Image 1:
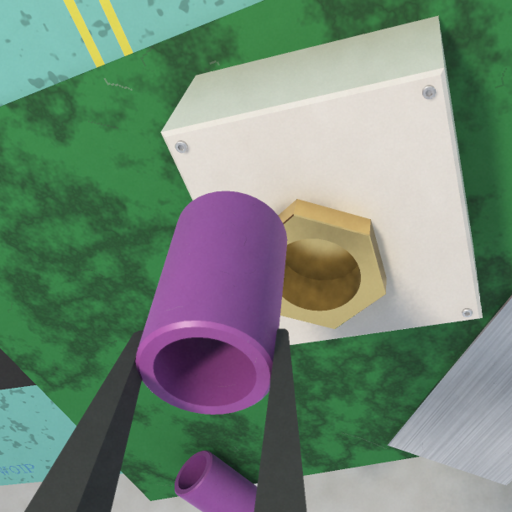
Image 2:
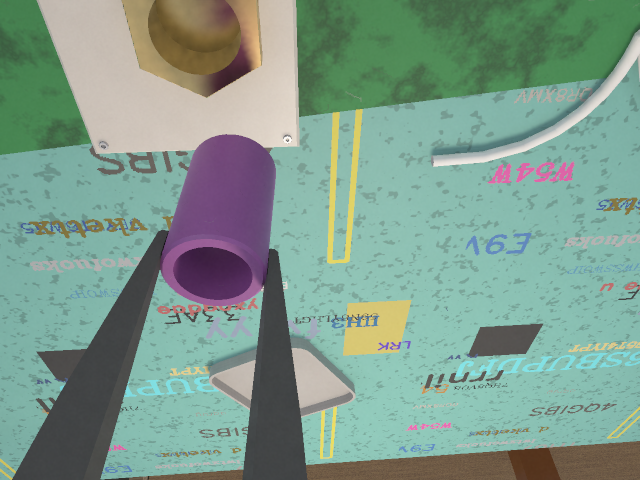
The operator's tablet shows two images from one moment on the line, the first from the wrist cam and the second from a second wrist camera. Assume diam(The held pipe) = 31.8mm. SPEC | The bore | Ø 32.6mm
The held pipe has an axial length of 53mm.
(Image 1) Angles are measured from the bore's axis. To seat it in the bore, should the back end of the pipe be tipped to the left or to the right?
left

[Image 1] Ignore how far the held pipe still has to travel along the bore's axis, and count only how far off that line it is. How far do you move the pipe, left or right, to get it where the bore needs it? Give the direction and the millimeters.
28.6 mm right

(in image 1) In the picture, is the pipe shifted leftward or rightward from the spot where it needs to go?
It's shifted leftward.

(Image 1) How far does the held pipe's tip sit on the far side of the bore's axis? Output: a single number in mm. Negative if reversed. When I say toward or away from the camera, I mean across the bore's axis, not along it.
-29.4

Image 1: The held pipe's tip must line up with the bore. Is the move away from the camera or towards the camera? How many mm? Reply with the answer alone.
Away, 29.4 mm
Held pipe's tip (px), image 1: (232, 238)
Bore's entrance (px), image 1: (315, 276)
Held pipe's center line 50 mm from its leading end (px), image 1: (206, 365)
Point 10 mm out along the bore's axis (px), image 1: (312, 294)
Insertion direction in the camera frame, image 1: [0.07, -0.67, 0.74]
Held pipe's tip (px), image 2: (233, 170)
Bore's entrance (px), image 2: (195, 32)
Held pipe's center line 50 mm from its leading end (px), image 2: (214, 268)
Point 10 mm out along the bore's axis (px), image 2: (192, 45)
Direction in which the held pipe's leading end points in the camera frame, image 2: [-0.01, -0.69, 0.72]
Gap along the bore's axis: 29.7 mm
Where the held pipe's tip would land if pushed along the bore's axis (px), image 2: (237, 126)
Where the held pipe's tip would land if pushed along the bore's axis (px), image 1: (250, 186)
